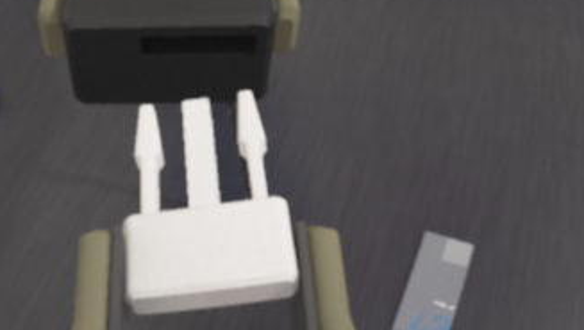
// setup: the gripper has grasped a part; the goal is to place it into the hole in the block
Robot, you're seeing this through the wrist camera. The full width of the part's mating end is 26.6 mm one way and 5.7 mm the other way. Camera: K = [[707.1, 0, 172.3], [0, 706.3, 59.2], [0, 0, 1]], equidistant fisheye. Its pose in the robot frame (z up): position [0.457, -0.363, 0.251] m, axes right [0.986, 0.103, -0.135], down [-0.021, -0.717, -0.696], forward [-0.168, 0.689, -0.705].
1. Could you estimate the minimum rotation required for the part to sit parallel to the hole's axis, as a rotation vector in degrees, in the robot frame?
[2, 0, -2]
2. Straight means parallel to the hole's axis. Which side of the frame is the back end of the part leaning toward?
Right
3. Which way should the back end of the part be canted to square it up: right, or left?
It should be canted left.
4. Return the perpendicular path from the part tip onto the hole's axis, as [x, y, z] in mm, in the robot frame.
[1.0, 0.2, -1.6]
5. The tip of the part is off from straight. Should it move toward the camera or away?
toward
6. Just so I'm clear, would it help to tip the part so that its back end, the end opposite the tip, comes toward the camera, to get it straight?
No
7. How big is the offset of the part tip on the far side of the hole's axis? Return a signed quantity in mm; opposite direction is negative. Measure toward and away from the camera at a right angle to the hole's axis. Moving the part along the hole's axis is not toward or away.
-1.5
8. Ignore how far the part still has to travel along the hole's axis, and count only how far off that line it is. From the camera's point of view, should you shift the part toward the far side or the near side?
The far side
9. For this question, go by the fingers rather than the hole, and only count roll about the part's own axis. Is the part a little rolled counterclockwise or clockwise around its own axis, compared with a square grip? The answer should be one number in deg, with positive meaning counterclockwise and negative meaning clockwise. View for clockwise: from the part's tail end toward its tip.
9
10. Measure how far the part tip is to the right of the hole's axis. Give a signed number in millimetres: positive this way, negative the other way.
-1.2
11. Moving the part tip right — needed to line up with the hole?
yes
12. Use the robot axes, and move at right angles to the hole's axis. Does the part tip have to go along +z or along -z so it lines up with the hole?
-z
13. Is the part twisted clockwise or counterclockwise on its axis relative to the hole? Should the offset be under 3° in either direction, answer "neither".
counterclockwise
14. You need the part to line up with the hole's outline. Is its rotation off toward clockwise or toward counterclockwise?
It's off toward counterclockwise.
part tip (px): [196, 107]
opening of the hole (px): [198, 45]
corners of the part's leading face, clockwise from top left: [139, 106], [250, 90], [252, 108], [144, 123]
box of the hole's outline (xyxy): [140, 34, 257, 56]
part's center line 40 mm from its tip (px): [210, 270]
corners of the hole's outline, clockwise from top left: [140, 36], [257, 34], [255, 54], [141, 56]
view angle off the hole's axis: 45°
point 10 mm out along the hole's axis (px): [200, 77]
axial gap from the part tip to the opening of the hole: 20.1 mm
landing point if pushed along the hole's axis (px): [193, 41]
